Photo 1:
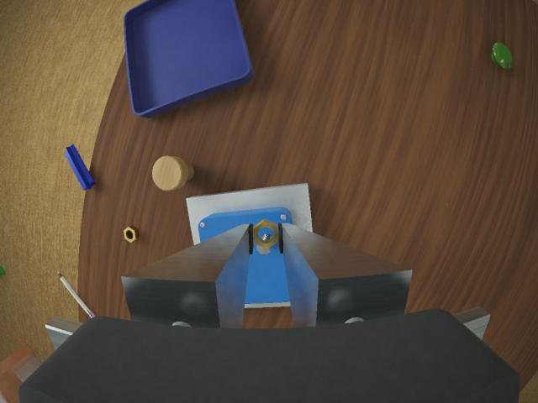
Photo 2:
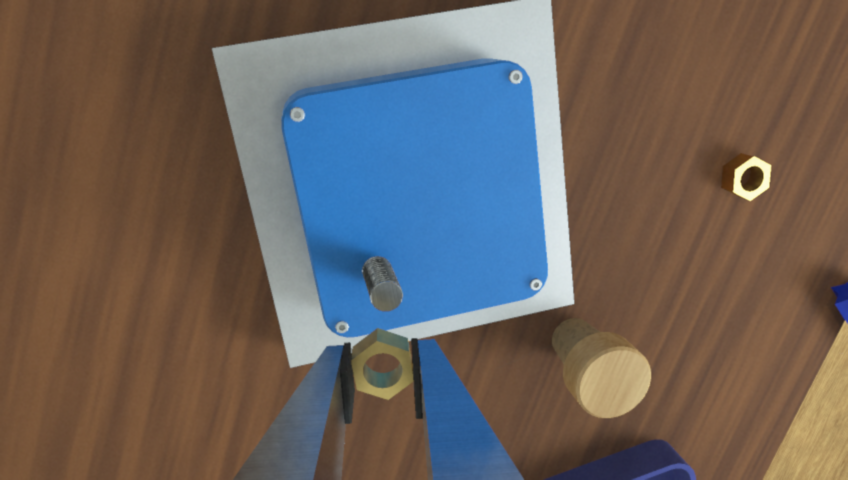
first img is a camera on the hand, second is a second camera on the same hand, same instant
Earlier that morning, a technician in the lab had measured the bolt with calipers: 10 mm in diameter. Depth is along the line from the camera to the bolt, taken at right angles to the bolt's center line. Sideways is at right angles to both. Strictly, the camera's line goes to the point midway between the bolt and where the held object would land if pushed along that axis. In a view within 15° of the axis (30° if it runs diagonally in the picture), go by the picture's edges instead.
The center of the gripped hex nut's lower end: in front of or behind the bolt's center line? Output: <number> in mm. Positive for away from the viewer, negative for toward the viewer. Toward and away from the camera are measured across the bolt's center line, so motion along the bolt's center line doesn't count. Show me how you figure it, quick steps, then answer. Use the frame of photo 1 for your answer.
Photo 1: leading end at (265, 232), bolt at (263, 248)
Photo 2: leading end at (382, 356), bolt at (386, 296)
Let g be the gap along the axis, d the offset away from photo 1's camera, and s the offset to the right in photo 1
s ≈ -3.6 mm
In photo 1 it looks -10.9 mm out along the axis: 0.35 g + 0.94 d + 0.03 s = -10.9
In photo 2 it looks 15.6 mm out along the axis: 0.4 g - 0.69 d - 0.6 s = 15.6
Solving: g = 8.4 mm, d = -14.6 mm
So: -14.6
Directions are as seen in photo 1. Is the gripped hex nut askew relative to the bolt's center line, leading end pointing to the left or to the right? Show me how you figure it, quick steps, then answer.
Leading end at (265, 232)
10 mm back along its center line: (265, 236)
If it were straight, that would be at (263, 236)
The difference has a component of 2.0 px to the right
At about 1.57 px/mm, that's 2.0 / 1.57 = 1.3 mm
Its rear end leans asin(1.3 / 10) = 7° that way, so its leading end points to the left
So: Left
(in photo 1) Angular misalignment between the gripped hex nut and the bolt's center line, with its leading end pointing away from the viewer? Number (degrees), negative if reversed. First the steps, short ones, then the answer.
Leading end at (265, 232)
10 mm back along its center line: (265, 236)
If it were straight, that would be at (263, 236)
The difference has a component of 0.9 px toward the viewer
At about 1.49 px/mm, that's 0.9 / 1.49 = 0.6 mm
Its rear end leans asin(0.6 / 10) = 3° that way, so its leading end points away from the viewer
So: 3
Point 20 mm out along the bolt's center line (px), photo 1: (258, 258)
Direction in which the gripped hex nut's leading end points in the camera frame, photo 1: [-0.02, -0.14, 0.99]
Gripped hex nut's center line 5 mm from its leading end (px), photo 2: (382, 364)
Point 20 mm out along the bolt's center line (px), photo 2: (397, 325)
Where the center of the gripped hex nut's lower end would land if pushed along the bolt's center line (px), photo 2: (379, 343)
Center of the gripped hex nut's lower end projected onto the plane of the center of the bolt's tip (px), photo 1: (267, 229)
